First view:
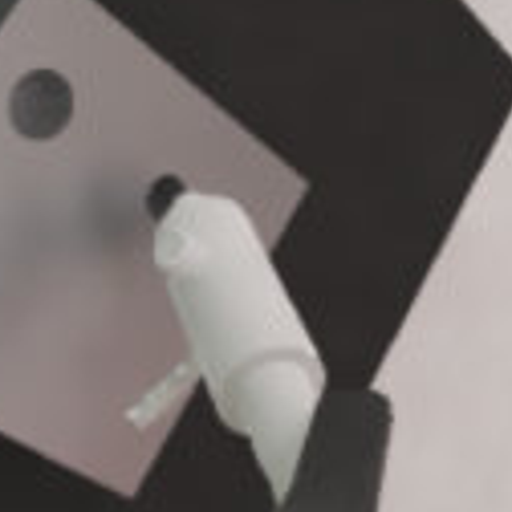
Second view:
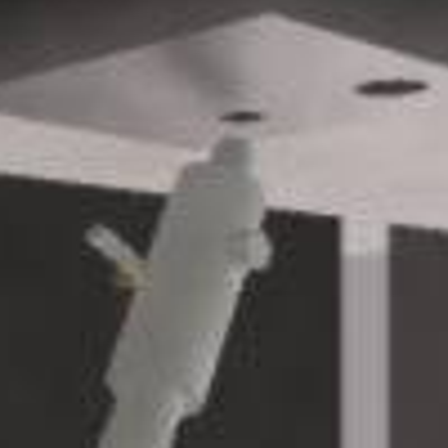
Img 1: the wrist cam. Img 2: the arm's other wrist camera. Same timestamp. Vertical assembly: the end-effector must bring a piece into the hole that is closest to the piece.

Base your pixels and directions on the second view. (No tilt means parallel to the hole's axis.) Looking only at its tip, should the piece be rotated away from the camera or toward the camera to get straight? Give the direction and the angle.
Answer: Toward the camera, 24.6°
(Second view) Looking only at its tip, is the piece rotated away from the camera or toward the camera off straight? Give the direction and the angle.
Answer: Away from the camera, 24.6°
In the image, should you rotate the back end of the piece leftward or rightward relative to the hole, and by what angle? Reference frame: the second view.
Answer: Rightward, 15.6°
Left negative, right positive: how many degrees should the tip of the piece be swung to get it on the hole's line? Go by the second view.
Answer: -15.6°
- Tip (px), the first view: [188, 207]
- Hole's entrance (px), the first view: [166, 198]
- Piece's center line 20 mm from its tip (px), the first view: [233, 307]
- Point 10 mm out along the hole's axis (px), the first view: [217, 212]
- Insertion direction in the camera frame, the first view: [-0.74, -0.12, 0.67]
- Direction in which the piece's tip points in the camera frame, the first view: [-0.41, -0.47, 0.78]
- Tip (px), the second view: [236, 146]
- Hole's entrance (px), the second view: [242, 117]
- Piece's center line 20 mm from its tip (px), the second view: [188, 287]
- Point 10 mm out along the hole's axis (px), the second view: [242, 201]
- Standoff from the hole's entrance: 0.34 cm
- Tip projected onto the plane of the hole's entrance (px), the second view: [236, 118]
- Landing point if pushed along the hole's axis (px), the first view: [171, 202]
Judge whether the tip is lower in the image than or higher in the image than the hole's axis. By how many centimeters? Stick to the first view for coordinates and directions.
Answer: 0.03 cm lower
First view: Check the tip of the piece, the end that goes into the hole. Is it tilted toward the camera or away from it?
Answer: Away from it
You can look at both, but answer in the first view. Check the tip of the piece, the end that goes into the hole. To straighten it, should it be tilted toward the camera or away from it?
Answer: Toward the camera
